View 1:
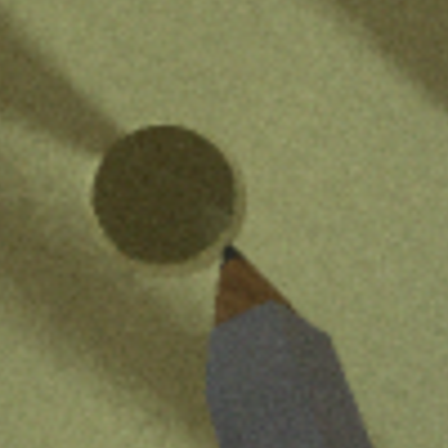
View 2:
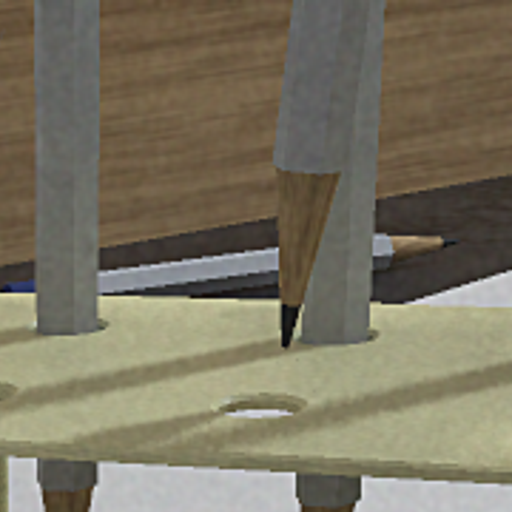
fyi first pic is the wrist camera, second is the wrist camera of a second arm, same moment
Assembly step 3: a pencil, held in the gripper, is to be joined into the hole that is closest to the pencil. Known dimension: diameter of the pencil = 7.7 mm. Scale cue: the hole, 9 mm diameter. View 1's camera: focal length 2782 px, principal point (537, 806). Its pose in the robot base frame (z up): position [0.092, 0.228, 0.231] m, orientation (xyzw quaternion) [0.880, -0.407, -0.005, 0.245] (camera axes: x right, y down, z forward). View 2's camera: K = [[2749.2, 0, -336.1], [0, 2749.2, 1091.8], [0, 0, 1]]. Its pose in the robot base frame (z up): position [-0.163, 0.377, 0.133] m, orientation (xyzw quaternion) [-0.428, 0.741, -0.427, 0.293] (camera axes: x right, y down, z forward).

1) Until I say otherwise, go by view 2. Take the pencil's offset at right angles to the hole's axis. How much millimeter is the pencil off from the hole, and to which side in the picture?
2 mm to the right
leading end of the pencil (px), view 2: (285, 347)
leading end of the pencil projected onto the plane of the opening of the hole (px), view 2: (283, 397)
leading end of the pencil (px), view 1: (229, 250)
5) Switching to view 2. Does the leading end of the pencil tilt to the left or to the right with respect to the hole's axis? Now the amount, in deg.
left, 6°
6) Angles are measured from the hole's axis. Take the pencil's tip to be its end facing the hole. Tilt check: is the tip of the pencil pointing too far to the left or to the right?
left
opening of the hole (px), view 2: (259, 405)
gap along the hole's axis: 5 mm
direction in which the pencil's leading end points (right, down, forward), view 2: [-0.03, 0.88, 0.48]
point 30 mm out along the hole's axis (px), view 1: (207, 336)
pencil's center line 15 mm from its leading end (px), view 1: (259, 342)
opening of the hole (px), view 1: (165, 199)
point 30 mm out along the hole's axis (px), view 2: (268, 106)
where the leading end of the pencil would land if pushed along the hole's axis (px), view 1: (221, 228)
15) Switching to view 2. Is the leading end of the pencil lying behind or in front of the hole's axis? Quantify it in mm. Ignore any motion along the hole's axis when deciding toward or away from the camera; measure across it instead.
behind, 3 mm
